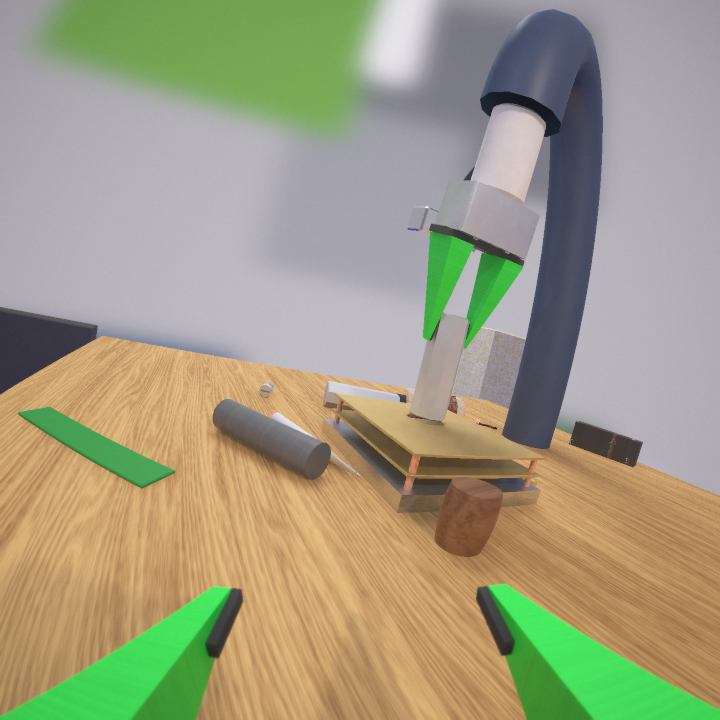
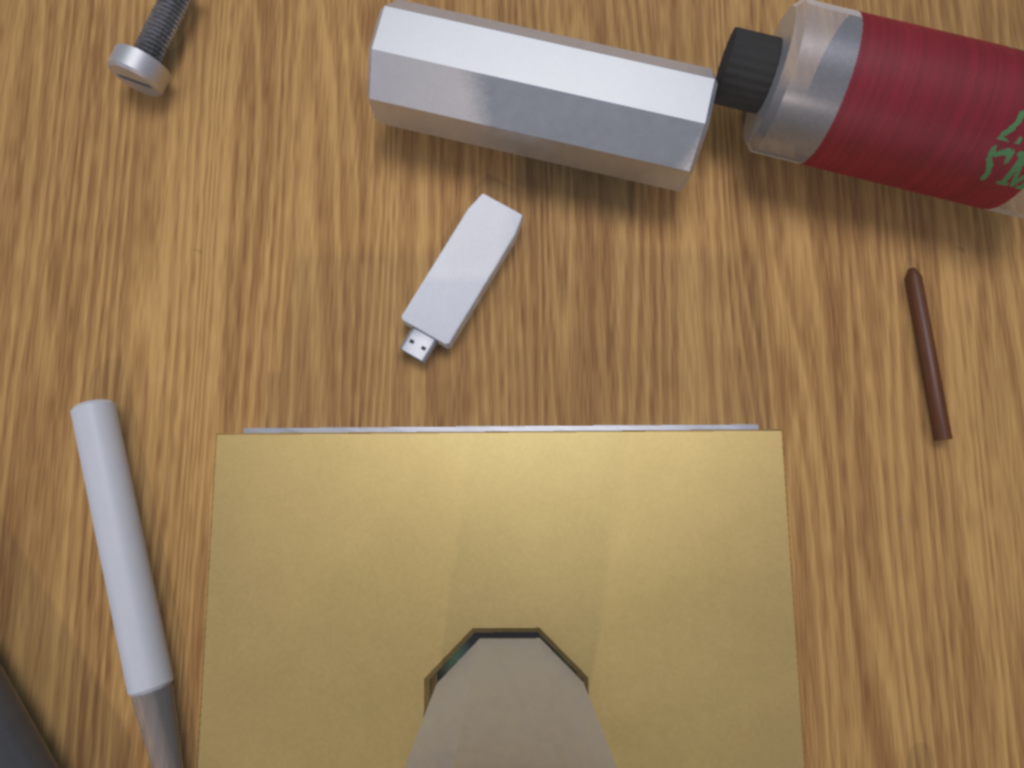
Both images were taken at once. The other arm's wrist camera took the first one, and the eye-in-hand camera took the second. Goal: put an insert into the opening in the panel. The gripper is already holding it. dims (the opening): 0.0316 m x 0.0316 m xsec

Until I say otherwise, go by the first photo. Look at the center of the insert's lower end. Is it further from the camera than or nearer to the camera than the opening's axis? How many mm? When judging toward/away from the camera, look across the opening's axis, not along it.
further, 1.0 mm

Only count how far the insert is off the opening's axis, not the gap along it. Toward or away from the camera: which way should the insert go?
Toward the camera

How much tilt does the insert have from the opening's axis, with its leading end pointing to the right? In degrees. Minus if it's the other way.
0
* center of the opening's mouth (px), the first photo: [425, 419]
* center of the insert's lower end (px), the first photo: [426, 416]
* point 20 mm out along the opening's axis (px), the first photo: [431, 396]
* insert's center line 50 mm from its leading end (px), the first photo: [441, 359]
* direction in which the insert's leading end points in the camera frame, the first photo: [-0.23, 0.97, 0.10]
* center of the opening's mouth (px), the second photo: [506, 714]
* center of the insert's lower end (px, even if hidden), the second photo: [510, 713]
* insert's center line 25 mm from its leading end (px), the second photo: [510, 758]
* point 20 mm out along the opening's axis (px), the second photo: [505, 747]
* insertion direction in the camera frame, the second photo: [0.00, 0.16, 0.99]
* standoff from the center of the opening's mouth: 2.4 mm
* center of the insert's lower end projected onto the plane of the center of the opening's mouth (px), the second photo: [510, 710]
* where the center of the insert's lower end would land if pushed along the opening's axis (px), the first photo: [426, 419]
